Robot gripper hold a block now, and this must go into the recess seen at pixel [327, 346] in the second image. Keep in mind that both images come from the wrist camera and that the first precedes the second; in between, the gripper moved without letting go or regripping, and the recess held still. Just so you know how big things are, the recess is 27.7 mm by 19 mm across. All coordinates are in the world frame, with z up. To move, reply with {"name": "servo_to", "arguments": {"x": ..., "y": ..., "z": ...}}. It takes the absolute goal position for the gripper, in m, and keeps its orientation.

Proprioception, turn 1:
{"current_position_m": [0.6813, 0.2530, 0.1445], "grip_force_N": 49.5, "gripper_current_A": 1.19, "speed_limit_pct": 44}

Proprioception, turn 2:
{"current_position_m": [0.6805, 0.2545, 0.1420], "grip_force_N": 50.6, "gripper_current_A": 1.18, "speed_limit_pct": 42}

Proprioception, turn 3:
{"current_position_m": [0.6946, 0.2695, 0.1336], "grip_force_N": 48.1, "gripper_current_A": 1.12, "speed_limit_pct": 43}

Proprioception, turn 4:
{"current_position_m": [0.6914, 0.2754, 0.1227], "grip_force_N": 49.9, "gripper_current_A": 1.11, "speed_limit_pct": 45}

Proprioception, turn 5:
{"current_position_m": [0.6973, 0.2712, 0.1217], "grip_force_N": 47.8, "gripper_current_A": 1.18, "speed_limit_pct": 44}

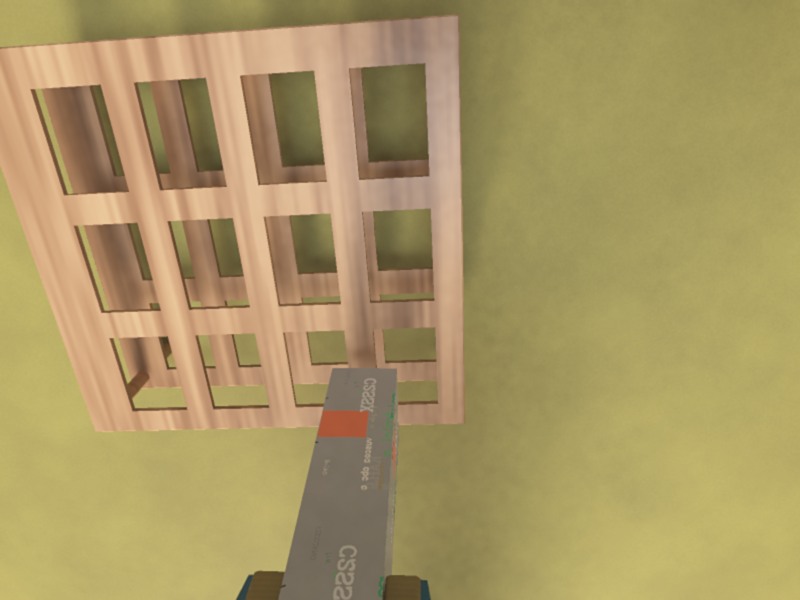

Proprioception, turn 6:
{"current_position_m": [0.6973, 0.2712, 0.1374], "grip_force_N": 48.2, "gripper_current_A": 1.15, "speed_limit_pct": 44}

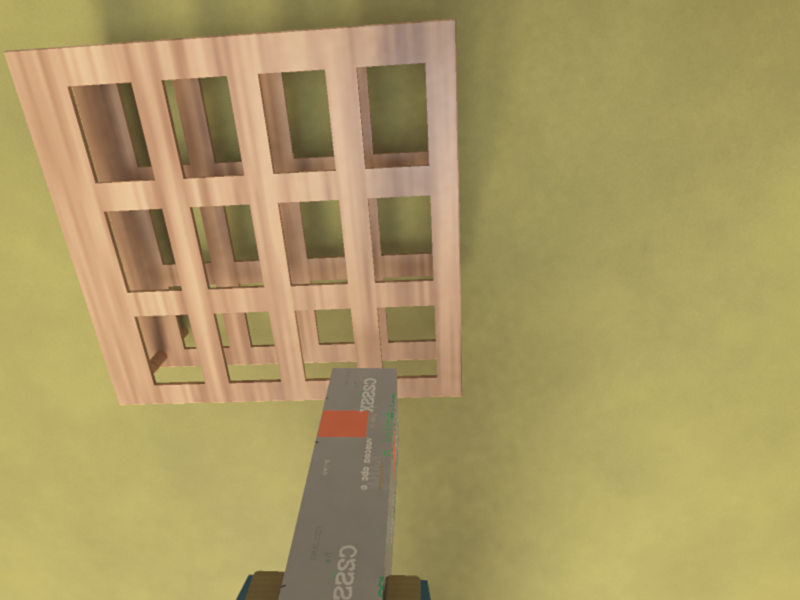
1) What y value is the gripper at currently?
0.2712
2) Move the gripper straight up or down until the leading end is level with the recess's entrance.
{"name": "servo_to", "arguments": {"x": 0.6973, "y": 0.2712, "z": 0.1098}}
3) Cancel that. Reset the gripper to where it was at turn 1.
{"name": "servo_to", "arguments": {"x": 0.6813, "y": 0.2530, "z": 0.1445}}
